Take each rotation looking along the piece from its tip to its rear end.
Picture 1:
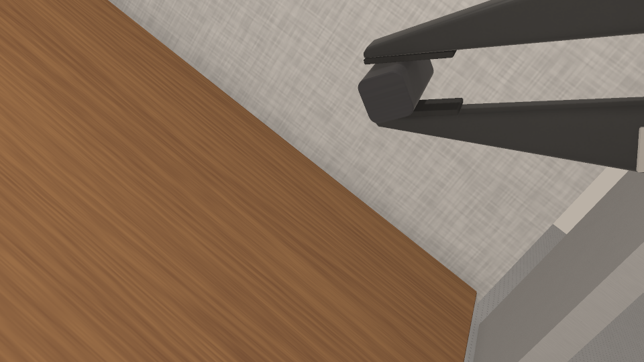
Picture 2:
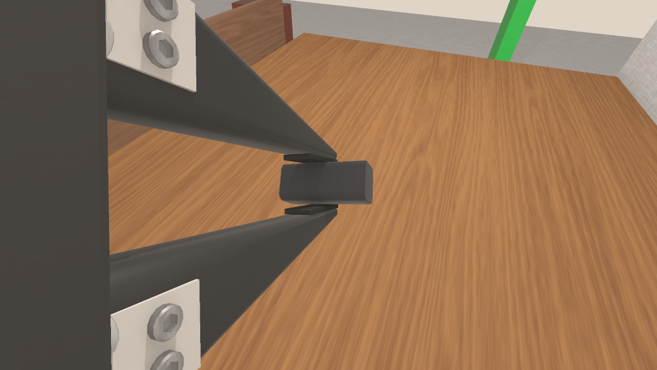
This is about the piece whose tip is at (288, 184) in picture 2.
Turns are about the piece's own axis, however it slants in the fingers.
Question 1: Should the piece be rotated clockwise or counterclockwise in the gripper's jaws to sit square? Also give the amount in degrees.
clockwise, 13°
